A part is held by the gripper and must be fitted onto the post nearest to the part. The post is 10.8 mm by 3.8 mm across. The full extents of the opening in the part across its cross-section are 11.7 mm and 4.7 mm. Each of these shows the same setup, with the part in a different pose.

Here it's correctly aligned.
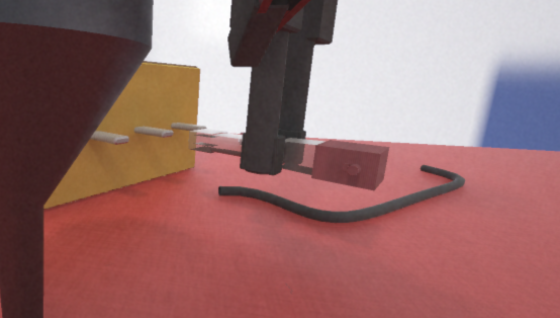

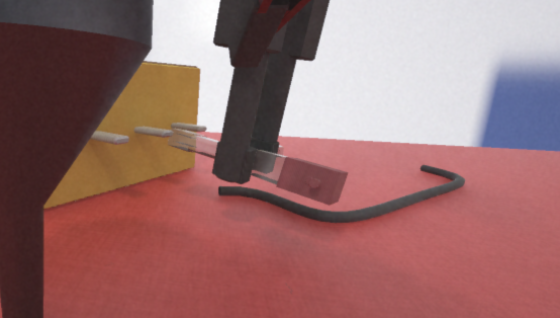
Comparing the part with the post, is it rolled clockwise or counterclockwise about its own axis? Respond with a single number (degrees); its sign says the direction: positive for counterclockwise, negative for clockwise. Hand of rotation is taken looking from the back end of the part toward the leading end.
-11

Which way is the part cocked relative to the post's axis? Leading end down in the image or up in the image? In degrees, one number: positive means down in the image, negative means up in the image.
-7

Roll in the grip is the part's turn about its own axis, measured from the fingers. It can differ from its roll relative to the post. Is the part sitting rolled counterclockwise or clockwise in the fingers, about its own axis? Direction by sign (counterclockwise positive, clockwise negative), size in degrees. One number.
-11
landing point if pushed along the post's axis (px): [167, 135]

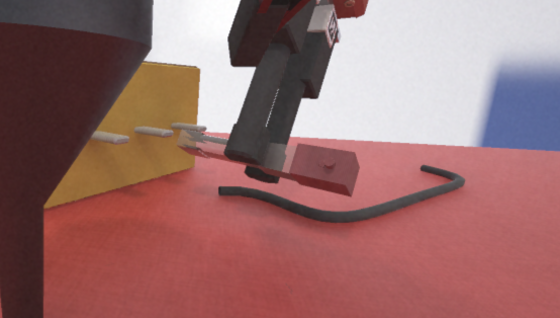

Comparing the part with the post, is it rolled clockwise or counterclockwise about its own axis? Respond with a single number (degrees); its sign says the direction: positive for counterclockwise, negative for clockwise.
-27

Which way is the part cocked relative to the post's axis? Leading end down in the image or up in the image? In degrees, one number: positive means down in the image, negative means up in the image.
-1

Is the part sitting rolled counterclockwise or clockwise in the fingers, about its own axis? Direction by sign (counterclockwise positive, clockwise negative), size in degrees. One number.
3
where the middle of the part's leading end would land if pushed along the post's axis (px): [171, 139]

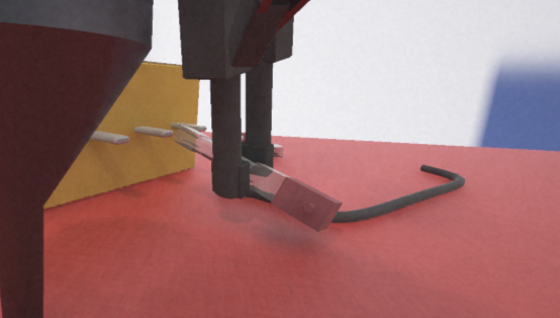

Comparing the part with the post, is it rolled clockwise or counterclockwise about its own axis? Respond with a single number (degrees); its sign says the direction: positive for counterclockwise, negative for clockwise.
-15

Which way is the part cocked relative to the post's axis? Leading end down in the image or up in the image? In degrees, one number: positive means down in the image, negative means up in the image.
-17

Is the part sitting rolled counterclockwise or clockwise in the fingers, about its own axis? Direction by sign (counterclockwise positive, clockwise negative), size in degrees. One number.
-26
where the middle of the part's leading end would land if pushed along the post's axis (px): [170, 132]

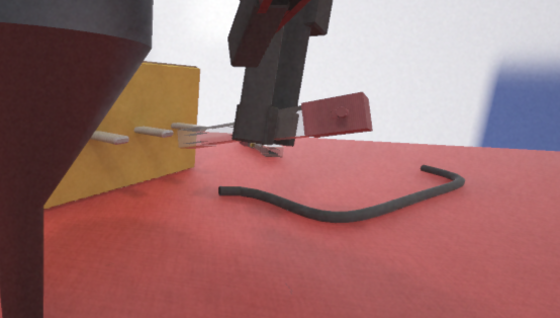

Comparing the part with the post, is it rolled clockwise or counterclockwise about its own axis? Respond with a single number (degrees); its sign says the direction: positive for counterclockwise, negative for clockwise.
-8

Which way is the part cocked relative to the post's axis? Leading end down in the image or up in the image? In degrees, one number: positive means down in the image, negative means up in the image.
15

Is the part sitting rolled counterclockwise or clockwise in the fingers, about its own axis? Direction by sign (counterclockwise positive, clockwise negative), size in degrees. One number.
0
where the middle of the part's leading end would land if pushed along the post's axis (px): [164, 136]

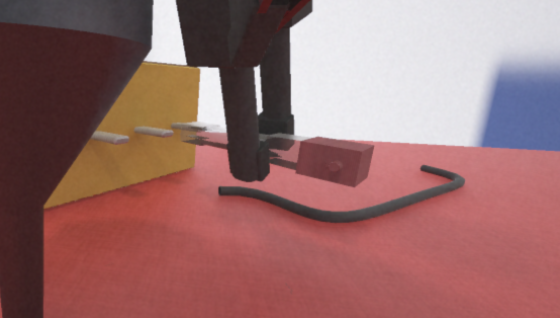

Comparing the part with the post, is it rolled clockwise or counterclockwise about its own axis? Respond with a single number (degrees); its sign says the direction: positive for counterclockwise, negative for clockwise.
0

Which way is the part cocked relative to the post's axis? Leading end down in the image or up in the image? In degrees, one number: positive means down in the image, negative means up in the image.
-2

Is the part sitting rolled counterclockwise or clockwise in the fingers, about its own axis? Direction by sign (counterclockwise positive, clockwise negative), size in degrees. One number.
-24
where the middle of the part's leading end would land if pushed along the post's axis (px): [168, 128]

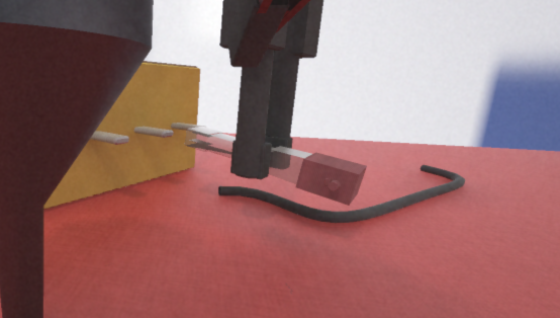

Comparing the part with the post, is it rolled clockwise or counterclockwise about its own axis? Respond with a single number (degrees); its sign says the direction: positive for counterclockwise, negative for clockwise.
0

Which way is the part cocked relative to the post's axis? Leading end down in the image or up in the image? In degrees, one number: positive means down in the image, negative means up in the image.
-7

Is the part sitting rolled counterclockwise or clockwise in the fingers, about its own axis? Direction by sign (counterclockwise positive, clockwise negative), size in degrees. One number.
0
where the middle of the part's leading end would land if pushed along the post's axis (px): [176, 132]

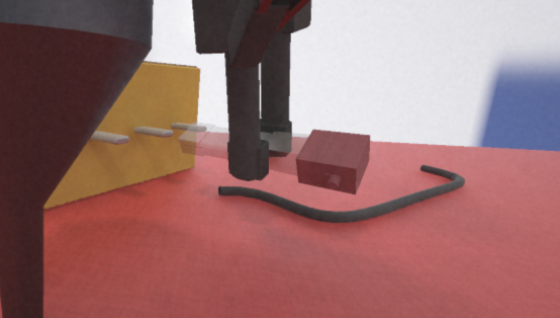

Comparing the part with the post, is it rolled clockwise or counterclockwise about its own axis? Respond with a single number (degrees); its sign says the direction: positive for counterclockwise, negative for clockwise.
31

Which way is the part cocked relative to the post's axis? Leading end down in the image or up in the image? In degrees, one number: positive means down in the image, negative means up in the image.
0

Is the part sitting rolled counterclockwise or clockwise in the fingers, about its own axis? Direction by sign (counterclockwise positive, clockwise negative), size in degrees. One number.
16
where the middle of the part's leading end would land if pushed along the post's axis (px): [168, 134]
